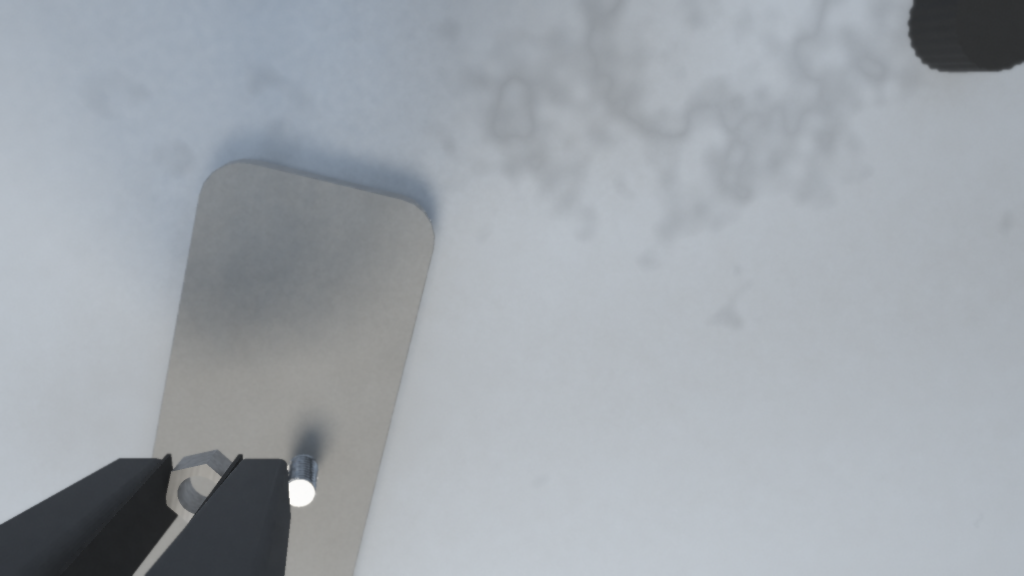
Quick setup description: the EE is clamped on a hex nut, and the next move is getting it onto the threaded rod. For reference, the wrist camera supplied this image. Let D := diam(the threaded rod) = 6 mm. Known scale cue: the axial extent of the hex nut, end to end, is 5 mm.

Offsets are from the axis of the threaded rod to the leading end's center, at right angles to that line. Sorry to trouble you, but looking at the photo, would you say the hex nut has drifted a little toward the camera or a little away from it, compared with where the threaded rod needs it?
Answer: toward

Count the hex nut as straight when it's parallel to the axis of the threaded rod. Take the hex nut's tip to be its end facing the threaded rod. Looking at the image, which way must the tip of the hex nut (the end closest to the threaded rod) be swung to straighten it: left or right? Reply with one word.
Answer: left

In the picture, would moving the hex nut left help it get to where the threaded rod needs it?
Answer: No
